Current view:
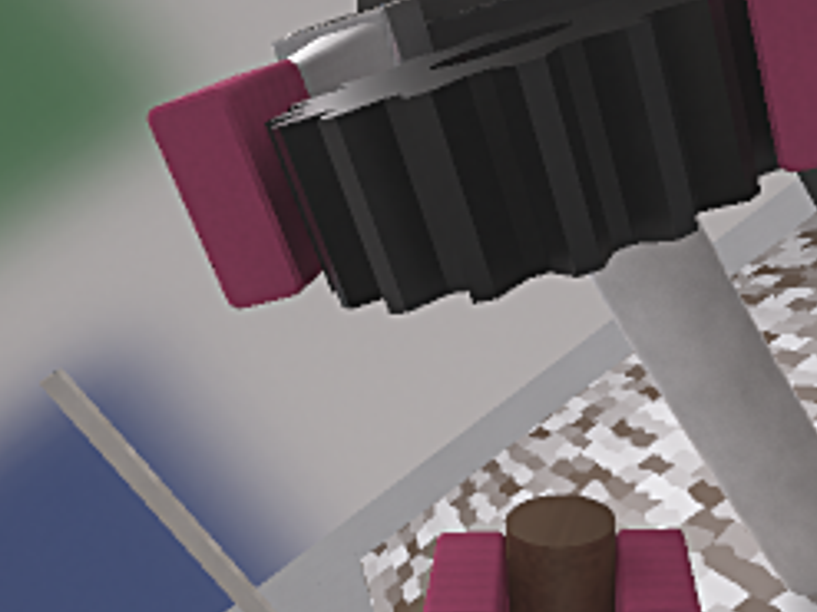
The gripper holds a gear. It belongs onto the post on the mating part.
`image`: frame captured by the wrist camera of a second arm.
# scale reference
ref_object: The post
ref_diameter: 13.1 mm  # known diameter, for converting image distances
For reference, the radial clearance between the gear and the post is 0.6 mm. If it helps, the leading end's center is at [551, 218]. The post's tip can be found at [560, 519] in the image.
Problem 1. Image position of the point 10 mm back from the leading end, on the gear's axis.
[522, 120]
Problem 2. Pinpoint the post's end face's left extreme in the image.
[505, 520]
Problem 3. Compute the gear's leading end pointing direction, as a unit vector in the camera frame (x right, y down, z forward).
[0.28, 0.86, 0.44]
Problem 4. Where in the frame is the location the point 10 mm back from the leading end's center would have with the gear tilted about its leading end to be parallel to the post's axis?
[549, 116]
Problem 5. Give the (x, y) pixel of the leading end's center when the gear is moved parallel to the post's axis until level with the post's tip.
[557, 528]
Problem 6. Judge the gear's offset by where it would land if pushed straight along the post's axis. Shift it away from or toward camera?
Away
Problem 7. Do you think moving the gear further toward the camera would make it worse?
Yes
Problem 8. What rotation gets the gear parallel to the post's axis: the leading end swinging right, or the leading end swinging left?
left
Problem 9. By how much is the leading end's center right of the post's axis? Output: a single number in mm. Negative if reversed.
0
